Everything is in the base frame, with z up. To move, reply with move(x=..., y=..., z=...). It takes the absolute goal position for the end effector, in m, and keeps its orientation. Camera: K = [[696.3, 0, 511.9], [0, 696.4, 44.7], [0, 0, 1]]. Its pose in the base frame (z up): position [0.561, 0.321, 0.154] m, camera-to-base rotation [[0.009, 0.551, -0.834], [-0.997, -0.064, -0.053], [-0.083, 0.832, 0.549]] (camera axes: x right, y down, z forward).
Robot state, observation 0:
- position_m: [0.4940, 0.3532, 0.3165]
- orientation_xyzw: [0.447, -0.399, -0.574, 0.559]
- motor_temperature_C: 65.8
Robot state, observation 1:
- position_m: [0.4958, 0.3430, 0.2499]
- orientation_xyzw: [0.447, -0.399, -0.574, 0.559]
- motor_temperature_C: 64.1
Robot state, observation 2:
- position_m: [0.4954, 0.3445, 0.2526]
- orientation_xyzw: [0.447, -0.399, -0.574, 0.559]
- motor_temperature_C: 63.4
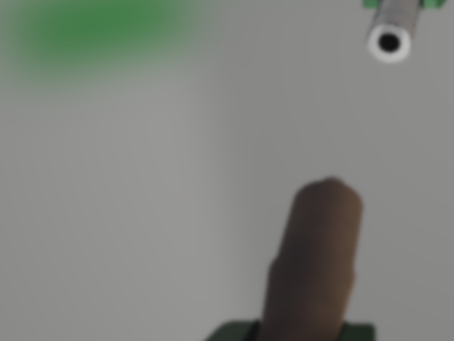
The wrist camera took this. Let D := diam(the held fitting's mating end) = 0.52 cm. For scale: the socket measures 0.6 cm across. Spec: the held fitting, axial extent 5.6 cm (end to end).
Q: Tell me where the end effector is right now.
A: [0.4954, 0.3445, 0.2526]
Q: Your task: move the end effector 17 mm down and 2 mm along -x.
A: move(x=0.4934, y=0.3445, z=0.2356)
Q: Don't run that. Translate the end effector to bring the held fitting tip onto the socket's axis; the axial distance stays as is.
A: move(x=0.4950, y=0.3406, z=0.2483)
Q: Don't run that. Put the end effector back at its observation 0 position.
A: move(x=0.4940, y=0.3532, z=0.3165)
